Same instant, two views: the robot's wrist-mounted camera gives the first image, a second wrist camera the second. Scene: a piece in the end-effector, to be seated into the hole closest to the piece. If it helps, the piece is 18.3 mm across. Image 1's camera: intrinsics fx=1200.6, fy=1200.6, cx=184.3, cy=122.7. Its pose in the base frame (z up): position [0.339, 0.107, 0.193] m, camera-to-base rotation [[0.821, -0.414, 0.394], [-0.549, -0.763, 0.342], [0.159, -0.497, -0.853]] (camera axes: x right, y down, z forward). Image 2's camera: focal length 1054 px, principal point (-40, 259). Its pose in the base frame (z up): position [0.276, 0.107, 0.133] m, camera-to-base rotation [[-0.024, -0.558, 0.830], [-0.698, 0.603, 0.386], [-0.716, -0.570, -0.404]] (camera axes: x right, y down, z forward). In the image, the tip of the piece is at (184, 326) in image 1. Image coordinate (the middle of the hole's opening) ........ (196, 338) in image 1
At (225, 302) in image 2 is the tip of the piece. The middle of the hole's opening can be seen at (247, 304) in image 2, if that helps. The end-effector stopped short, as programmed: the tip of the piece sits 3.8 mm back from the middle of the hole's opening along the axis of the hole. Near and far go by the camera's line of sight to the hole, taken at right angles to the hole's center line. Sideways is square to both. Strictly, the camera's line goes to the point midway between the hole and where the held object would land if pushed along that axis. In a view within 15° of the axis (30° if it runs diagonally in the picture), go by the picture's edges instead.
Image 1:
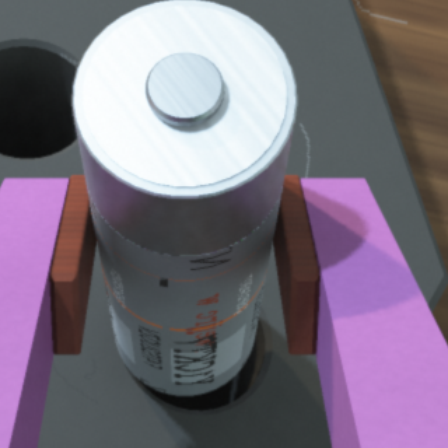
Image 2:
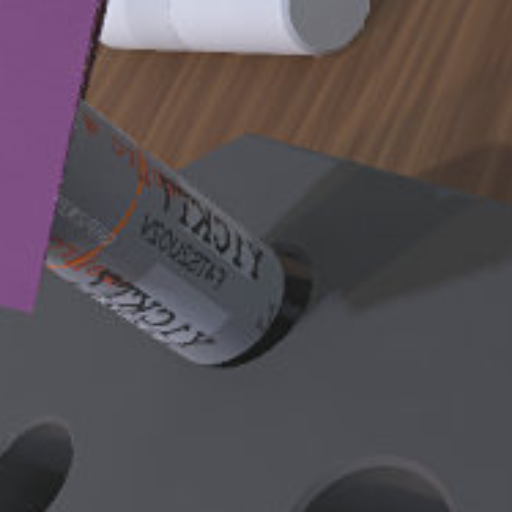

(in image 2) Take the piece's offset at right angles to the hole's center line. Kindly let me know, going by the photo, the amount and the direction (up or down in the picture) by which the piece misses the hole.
Down, 2 mm
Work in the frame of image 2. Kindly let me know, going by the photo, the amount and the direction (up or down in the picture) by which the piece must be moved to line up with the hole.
Up, 2 mm
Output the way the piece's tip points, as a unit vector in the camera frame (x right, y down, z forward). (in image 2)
[0.72, 0.45, 0.53]
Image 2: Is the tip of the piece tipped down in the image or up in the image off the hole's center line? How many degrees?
4 deg up
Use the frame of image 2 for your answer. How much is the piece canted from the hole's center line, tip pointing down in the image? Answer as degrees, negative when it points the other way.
-4
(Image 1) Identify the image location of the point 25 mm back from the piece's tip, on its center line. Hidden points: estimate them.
(184, 260)
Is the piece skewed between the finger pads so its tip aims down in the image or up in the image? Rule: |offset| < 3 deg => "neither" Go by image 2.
neither
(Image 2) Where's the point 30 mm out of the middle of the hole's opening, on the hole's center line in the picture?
(101, 171)
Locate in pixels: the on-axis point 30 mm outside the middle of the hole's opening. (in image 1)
(241, 245)
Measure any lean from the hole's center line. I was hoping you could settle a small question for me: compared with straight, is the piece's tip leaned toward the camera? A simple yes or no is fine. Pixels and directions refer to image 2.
No
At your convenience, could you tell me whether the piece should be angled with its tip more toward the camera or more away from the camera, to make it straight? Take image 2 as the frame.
Toward
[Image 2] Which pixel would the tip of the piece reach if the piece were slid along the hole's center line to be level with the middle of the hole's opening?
(242, 317)
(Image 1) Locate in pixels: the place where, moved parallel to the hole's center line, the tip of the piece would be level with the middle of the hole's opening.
(180, 336)
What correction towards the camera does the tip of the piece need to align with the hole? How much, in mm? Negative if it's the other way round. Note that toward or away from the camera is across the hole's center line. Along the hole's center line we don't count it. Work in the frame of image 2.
-1
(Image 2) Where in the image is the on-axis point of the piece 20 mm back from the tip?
(130, 233)
